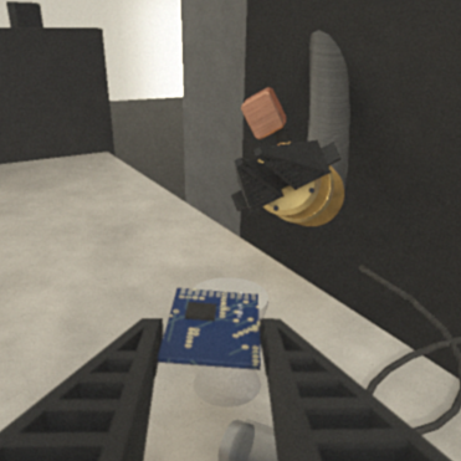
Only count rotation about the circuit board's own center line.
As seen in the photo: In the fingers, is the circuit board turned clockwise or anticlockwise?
Clockwise
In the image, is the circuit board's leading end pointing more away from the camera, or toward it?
Away
